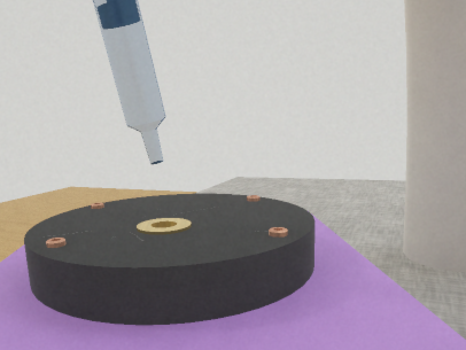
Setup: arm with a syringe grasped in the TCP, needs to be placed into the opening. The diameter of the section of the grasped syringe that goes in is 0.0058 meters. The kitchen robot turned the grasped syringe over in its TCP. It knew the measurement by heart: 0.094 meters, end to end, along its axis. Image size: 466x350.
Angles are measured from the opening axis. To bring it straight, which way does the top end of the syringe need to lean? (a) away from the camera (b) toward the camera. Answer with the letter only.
a
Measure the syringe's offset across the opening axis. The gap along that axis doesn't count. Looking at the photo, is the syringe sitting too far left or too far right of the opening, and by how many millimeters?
Too far left, 1.0 mm
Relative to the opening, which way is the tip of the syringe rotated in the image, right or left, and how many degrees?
Right, 10 degrees
